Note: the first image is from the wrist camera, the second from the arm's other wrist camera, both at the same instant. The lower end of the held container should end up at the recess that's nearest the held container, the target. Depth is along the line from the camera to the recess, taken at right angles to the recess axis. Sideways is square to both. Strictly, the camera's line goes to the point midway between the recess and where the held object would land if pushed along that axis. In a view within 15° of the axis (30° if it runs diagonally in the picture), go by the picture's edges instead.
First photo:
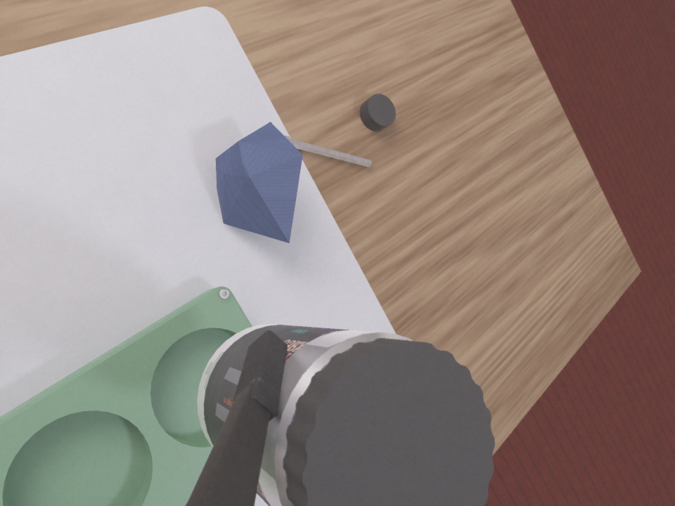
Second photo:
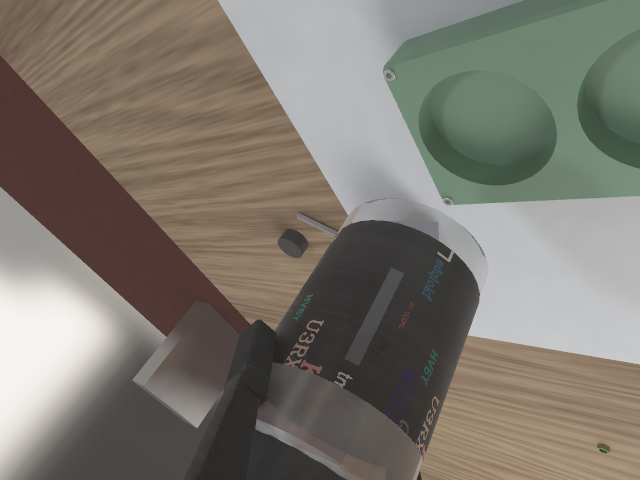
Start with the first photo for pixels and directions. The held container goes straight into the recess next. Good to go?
Not yet. Swing the held container's tail end 3 degrees up in the image, pivoting on its leading end. Move the held container 4.0 mm down in the image. Then push it straight in.
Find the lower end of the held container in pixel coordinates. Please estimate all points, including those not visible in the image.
(266, 393)
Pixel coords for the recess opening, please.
(211, 386)
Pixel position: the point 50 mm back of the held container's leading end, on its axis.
(314, 415)
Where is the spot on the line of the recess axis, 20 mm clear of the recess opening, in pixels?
(221, 389)
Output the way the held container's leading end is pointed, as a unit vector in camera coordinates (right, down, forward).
[-0.46, 0.11, 0.88]
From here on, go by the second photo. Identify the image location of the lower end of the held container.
(413, 252)
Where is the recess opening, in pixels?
(482, 133)
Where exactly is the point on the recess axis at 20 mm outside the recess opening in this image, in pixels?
(469, 158)
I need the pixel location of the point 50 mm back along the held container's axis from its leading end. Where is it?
(363, 353)
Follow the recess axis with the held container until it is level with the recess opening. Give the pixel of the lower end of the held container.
(475, 136)
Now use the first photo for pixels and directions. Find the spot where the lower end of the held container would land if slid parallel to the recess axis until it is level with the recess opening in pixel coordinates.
(215, 379)
